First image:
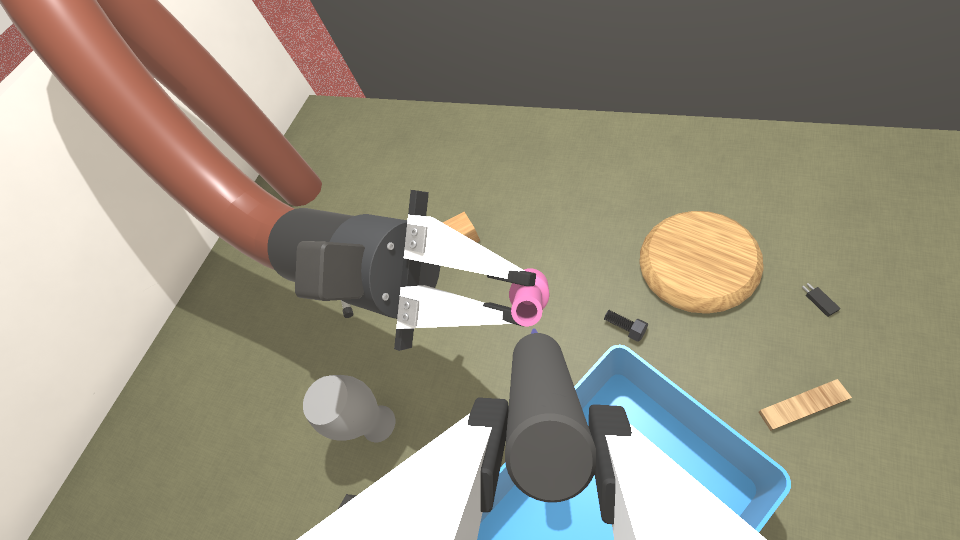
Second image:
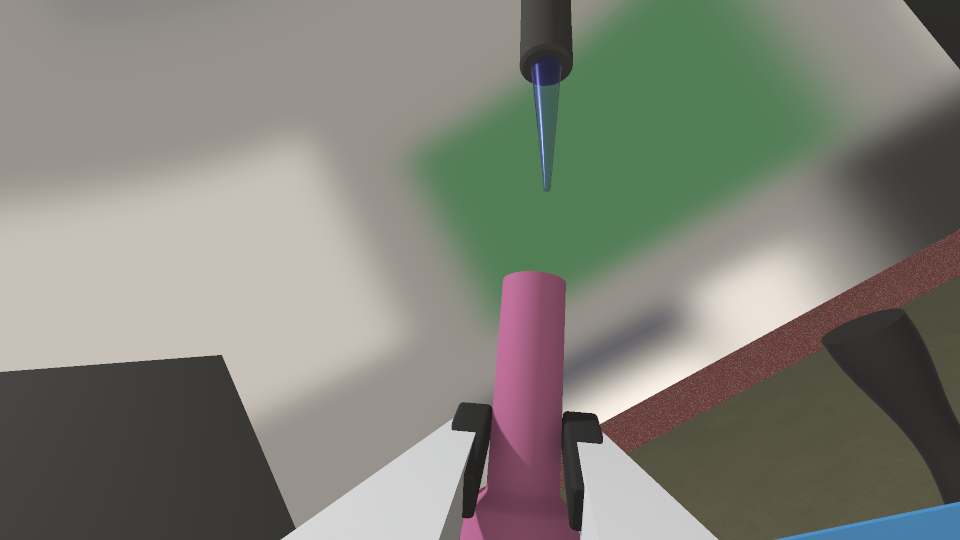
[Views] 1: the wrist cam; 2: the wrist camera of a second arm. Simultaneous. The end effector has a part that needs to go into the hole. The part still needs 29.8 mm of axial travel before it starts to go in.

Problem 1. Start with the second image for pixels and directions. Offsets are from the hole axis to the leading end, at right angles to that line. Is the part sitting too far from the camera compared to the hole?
Yes
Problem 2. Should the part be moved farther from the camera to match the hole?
No
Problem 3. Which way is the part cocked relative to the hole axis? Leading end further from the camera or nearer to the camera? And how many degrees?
2 deg nearer
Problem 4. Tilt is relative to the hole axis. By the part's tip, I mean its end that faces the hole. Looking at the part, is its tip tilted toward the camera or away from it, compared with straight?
toward
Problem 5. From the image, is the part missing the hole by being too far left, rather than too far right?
No
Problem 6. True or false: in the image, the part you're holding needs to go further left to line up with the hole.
True
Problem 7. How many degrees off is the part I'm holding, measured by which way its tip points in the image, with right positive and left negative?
3°
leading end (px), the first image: (534, 330)
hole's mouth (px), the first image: (526, 311)
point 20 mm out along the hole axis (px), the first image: (525, 319)
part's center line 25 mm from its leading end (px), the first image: (535, 343)
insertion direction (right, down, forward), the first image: [0.12, -0.10, 0.99]
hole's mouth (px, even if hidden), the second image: (534, 282)
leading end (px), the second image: (547, 189)
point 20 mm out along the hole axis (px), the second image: (538, 212)
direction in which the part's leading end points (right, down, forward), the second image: [-0.05, 0.91, -0.40]
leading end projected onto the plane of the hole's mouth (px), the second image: (542, 289)
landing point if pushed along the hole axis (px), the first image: (534, 316)
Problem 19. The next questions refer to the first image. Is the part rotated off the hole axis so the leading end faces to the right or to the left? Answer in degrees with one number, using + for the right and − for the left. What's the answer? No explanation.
-2
